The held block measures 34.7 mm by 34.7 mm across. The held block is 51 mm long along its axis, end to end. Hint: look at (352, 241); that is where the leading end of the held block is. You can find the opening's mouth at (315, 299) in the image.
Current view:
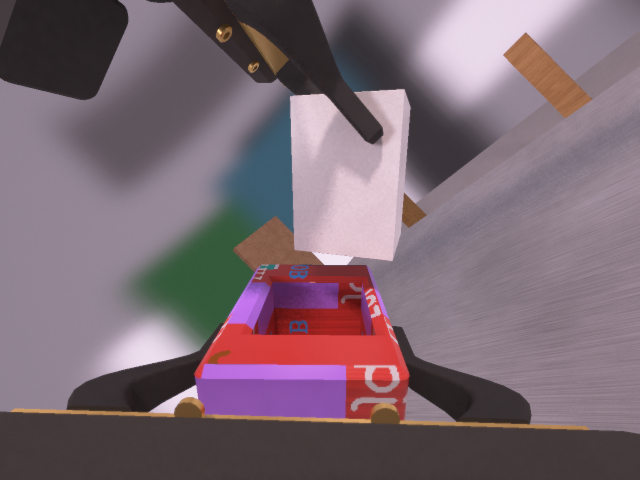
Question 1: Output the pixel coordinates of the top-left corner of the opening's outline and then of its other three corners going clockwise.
(272, 277), (362, 278), (376, 331), (249, 330)
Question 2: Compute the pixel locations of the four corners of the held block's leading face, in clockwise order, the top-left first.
(294, 250), (324, 227), (400, 233), (392, 261)
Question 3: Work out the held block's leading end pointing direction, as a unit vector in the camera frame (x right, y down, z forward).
[0.00, 0.96, 0.28]
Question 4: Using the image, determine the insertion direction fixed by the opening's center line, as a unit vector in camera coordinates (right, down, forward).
[0.00, 0.96, 0.28]
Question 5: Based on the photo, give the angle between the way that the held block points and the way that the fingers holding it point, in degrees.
43.2
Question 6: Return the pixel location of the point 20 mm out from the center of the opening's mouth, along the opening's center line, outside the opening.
(315, 243)
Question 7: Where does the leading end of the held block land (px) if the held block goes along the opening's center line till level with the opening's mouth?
(351, 273)
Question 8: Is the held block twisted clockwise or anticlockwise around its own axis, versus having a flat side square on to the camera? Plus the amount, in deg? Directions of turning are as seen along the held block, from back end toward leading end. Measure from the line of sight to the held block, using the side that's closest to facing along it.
12.5 degrees clockwise
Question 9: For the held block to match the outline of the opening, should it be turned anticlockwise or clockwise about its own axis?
Anticlockwise
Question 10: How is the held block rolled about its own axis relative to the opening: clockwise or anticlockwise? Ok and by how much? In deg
17.6 degrees clockwise
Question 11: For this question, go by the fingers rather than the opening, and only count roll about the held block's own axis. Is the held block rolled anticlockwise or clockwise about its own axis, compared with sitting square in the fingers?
Clockwise
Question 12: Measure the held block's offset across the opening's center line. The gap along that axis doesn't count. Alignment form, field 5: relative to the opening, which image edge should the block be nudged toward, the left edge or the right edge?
Left edge
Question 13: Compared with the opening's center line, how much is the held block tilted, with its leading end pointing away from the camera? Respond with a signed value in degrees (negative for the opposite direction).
0.0
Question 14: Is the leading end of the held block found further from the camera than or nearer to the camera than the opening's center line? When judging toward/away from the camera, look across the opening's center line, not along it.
Further
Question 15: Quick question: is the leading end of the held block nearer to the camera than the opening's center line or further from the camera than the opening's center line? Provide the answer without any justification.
Further
